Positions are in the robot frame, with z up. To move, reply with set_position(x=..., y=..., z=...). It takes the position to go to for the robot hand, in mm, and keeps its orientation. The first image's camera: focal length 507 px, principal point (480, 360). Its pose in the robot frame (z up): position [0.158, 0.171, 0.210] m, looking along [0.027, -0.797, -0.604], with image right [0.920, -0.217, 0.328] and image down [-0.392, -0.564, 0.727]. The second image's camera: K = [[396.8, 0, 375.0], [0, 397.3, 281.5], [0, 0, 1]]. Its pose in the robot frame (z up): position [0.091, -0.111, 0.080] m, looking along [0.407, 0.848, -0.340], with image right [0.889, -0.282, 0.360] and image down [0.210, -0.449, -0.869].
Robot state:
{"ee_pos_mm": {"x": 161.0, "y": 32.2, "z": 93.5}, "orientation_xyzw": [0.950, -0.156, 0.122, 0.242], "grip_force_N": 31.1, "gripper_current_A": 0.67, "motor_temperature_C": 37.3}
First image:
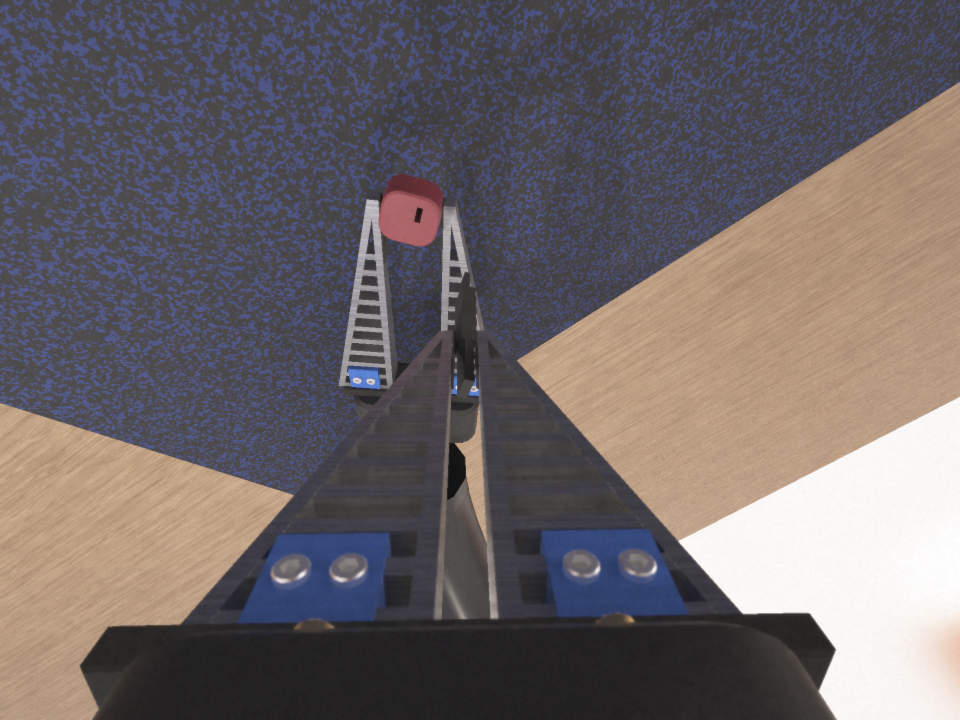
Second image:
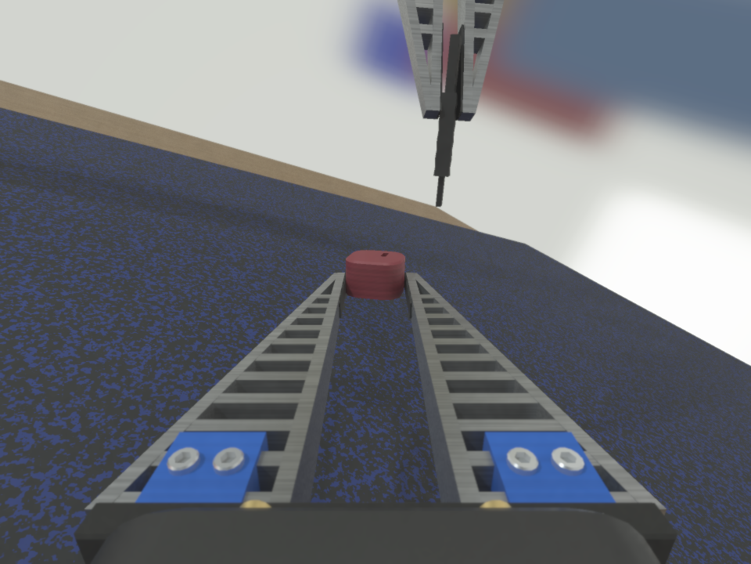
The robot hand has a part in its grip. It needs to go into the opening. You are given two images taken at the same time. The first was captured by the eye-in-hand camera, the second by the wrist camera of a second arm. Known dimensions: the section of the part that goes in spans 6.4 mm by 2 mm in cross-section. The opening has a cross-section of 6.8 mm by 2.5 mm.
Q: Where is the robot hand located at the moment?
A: {"x": 161.0, "y": 32.2, "z": 93.5}
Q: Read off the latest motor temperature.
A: 37.3 C
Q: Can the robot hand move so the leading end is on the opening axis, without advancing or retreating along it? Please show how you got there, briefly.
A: Now at {"x": 161.0, "y": 32.2, "z": 93.5}
Move by {"x": -14.2, "y": 18.2, "z": -8.0}
x: 161.0 - 14.2 = 146.8
y: 32.2 + 18.2 = 50.4
z: 93.5 - 8.0 = 85.5
Answer: set_position(x=146.8, y=50.4, z=85.5)
